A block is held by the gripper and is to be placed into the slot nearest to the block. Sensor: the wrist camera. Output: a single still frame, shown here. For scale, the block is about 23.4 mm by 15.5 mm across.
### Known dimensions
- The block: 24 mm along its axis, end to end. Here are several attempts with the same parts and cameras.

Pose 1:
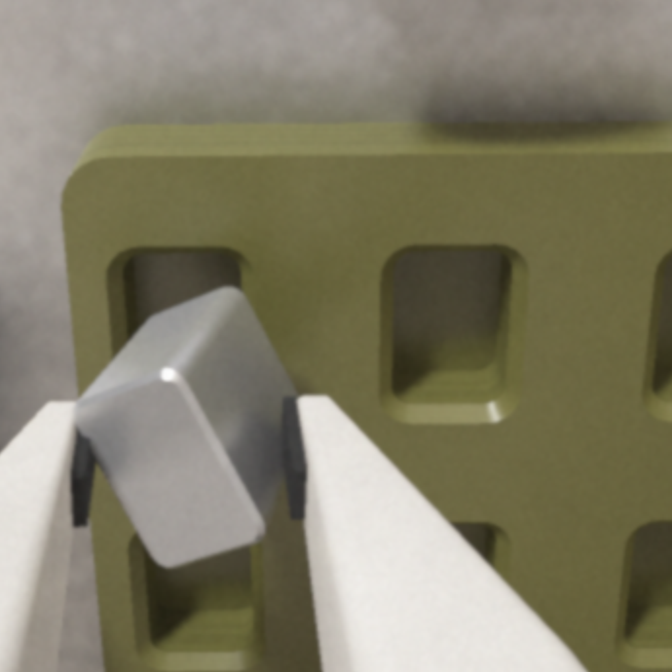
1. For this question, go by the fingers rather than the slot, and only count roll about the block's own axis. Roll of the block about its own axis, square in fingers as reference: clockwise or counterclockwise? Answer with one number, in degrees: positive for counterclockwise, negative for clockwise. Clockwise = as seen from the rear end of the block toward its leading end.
29
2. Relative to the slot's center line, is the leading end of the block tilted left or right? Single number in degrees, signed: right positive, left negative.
14
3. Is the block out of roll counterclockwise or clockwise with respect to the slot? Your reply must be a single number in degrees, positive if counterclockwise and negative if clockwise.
27
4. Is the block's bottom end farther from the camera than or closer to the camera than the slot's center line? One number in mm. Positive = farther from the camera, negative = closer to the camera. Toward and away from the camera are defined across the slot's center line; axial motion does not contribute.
-1.4
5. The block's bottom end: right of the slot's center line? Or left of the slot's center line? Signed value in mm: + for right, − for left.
7.1
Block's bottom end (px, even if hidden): [230, 374]
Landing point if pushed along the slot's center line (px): [235, 338]

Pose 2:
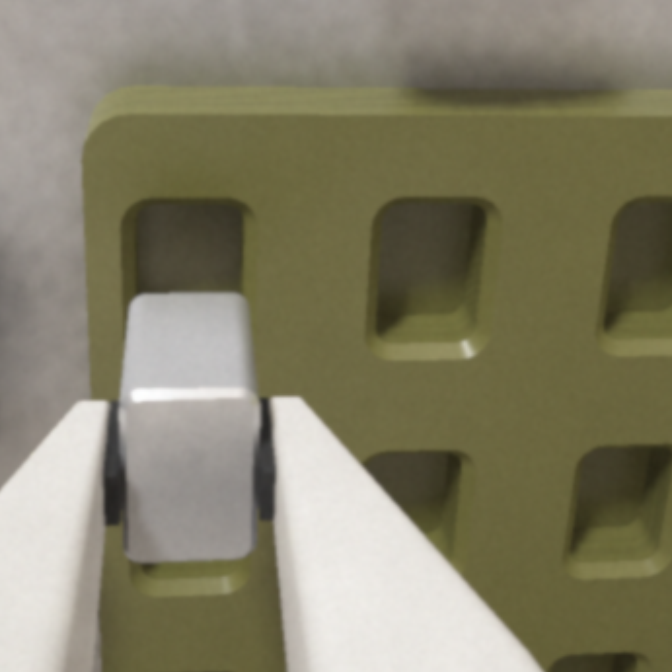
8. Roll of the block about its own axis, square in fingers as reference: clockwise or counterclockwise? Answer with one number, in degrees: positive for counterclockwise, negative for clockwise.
0
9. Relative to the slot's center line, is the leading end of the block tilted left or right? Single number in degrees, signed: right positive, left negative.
0
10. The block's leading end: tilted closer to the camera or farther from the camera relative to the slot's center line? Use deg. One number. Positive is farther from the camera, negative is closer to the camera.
0
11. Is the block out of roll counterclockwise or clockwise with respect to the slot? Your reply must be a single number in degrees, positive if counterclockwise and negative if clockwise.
0
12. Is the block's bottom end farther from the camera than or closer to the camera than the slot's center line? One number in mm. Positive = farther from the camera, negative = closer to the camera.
0.0
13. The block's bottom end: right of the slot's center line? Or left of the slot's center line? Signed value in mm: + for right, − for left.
0.0
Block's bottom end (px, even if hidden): [189, 369]
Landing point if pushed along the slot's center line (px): [189, 283]

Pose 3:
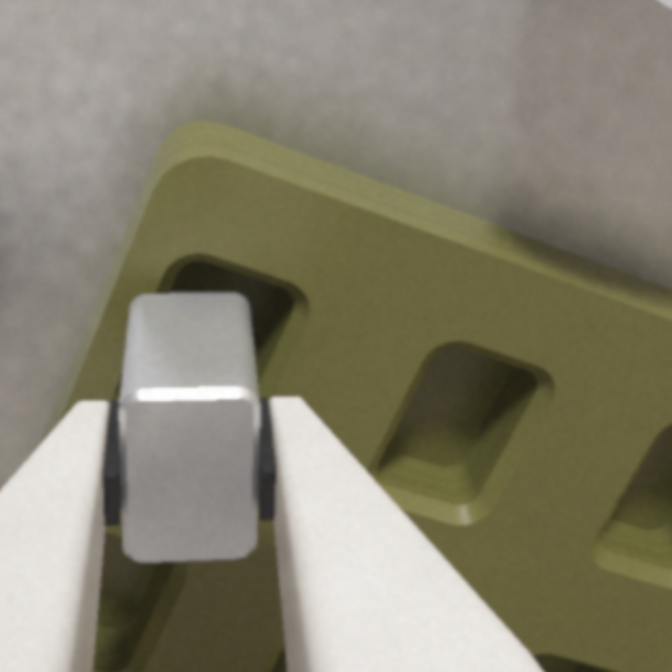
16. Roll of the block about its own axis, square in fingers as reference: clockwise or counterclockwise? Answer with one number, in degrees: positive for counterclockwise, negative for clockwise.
0
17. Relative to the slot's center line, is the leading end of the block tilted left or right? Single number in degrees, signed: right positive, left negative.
0
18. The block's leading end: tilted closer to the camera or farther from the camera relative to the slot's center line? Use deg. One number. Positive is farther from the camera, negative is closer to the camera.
0
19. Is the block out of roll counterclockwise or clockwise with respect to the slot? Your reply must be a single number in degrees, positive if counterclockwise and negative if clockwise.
21
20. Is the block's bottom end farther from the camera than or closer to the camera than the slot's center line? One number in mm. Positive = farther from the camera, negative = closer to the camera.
0.4
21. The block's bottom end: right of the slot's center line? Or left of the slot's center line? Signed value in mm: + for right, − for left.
-2.8
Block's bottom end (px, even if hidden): [189, 369]
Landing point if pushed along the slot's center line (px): [189, 360]

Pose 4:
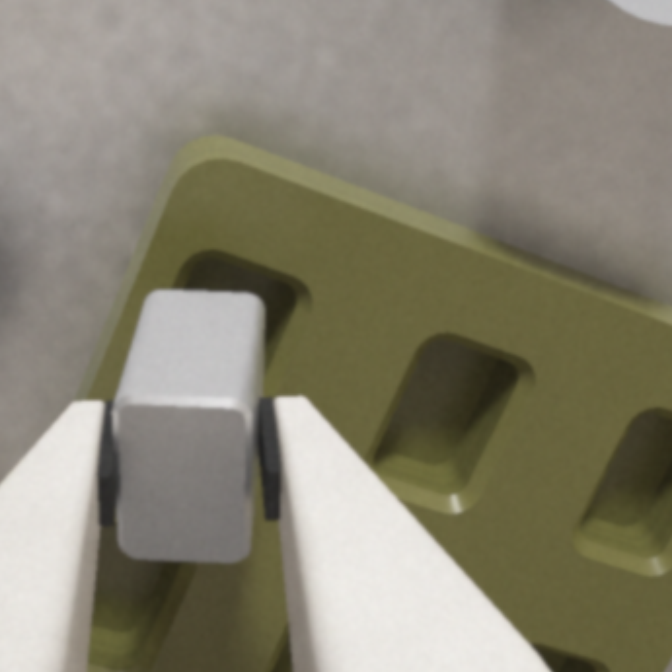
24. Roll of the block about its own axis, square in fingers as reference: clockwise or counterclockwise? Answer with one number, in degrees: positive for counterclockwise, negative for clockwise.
0
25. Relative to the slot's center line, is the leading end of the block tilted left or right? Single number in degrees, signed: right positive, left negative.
10
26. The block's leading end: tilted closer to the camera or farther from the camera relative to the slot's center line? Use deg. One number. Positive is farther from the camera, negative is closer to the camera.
-7
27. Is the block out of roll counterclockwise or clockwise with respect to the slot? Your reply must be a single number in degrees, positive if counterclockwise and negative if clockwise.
22
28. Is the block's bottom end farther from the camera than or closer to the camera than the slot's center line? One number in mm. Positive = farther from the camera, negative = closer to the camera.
-4.9
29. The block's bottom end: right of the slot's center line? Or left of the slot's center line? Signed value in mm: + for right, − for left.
-2.5
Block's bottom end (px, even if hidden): [205, 365]
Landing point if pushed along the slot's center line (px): [199, 321]
